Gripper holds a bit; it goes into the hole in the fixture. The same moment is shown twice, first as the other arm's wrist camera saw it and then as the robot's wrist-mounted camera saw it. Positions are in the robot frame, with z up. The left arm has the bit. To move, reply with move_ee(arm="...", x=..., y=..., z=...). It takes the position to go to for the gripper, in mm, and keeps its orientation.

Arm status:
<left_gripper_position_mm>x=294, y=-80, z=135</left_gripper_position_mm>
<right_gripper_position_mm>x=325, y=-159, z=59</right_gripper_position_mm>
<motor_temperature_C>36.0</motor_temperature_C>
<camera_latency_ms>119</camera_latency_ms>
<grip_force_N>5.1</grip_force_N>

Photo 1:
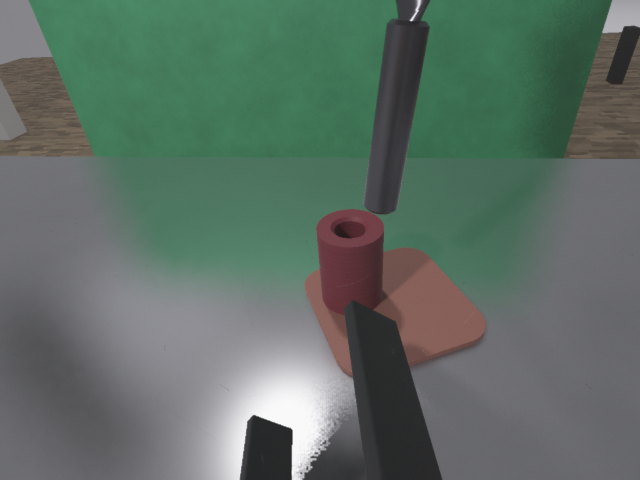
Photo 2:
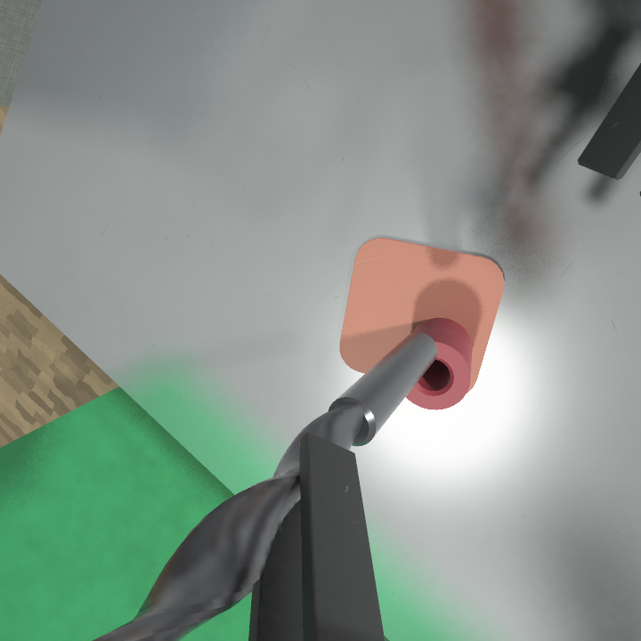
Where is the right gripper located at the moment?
x=325, y=-159, z=59
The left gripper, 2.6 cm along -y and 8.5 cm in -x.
move_ee(arm="left", x=209, y=-106, z=135)
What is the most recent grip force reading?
5.1 N
